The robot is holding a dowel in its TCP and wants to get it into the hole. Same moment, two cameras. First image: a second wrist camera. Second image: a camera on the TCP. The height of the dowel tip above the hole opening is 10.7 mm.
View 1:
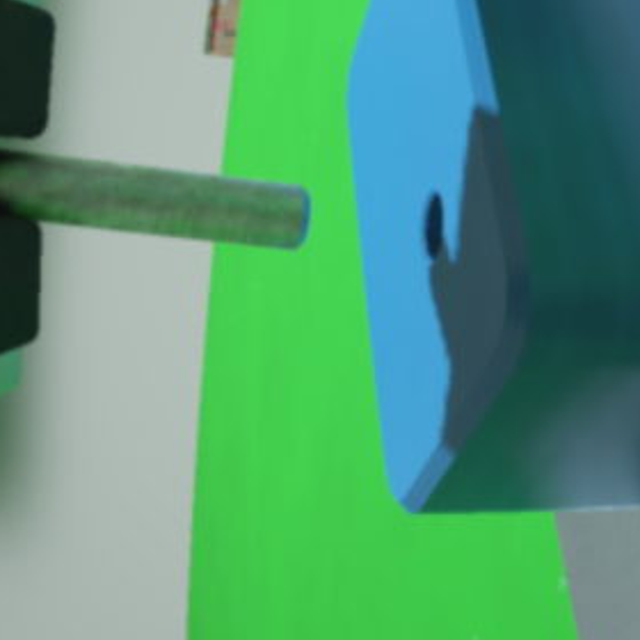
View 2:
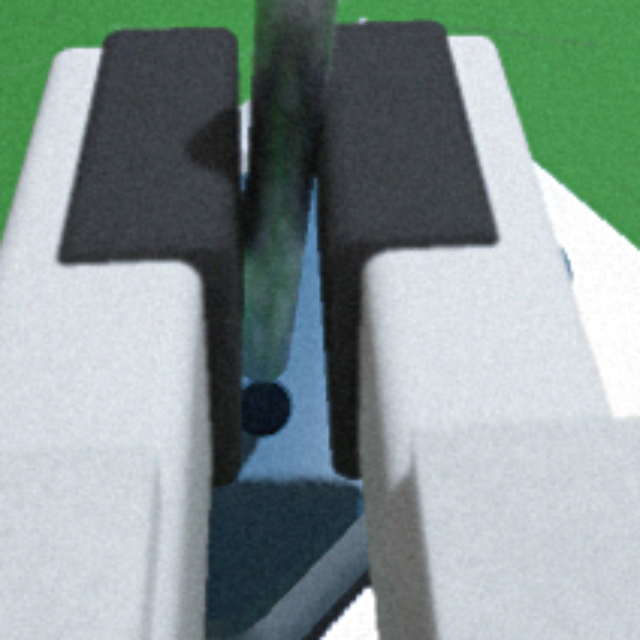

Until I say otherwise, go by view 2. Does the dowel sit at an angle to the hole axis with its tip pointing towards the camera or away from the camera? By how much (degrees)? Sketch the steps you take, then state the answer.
If it were straight, the dowel would be seen about 23° from end-on
It's seen about 23° from end-on
Its tail end leans 23 - 23 = 0°
So: 0°

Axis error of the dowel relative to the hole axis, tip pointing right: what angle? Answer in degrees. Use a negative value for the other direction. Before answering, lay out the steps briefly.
Tip at (262, 357)
50 mm back along its center line: (292, 49)
If it were straight, that would be at (263, 44)
The difference has a component of 29.5 px right
At about 14.69 px/mm, that's 29.5 / 14.69 = 2.0 mm
Its tail end leans asin(2.0 / 50) = 2° that way, so its tip points left
So: -2
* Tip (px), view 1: (304, 218)
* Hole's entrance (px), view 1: (431, 227)
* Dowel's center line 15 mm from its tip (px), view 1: (122, 197)
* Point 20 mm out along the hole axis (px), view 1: (192, 210)
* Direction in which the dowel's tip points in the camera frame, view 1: [0.93, 0.12, 0.35]
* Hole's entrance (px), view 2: (262, 406)
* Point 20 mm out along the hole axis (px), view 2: (263, 320)
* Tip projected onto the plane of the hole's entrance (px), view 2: (262, 400)
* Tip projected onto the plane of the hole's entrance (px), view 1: (429, 227)
